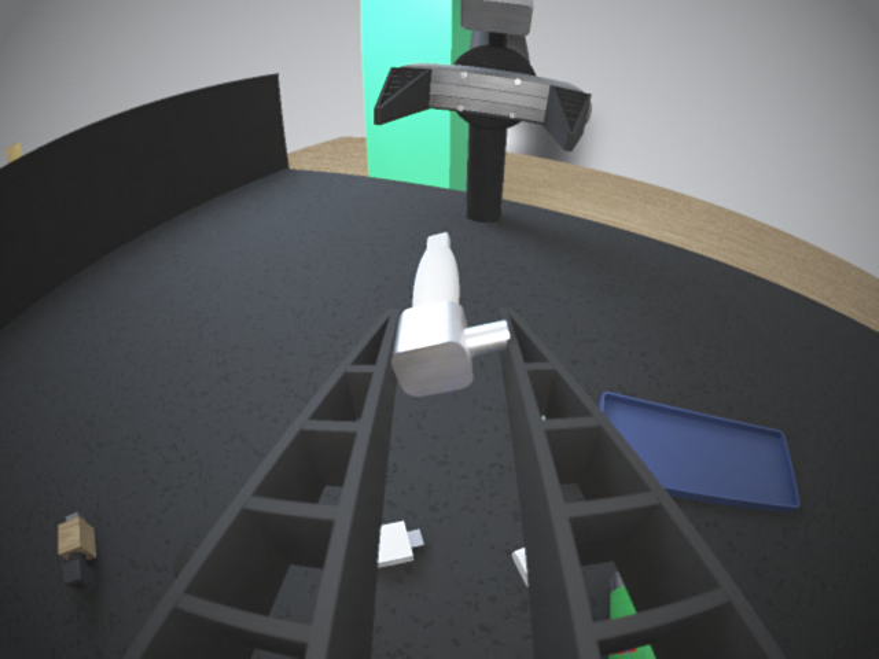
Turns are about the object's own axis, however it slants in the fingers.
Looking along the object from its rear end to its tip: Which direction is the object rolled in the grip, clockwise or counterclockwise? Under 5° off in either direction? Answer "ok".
Counterclockwise
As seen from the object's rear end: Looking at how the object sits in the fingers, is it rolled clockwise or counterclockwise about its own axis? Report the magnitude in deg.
14° counterclockwise
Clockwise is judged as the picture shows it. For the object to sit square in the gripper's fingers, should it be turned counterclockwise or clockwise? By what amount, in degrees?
14° clockwise
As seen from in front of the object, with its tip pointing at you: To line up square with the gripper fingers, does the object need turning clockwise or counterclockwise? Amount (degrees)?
14° counterclockwise
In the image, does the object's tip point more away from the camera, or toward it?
Away
